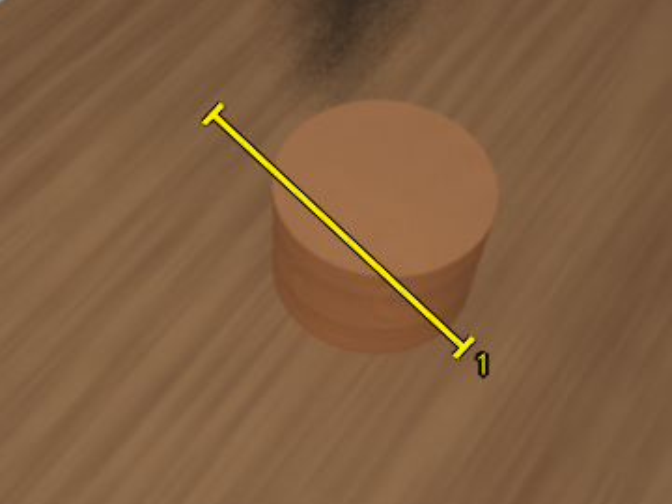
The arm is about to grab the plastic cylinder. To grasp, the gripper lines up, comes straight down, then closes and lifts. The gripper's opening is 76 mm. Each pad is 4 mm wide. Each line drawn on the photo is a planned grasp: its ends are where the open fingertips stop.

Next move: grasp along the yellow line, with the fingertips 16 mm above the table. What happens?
It's held firmly, and lifts cleanly.
